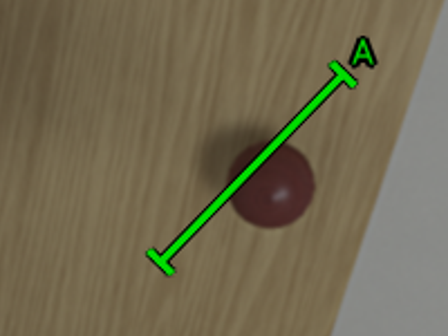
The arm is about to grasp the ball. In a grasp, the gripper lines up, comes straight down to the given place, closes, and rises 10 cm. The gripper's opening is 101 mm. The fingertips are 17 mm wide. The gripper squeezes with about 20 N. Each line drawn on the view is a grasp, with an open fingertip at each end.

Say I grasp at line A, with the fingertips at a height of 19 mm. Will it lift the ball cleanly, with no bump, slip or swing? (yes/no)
yes
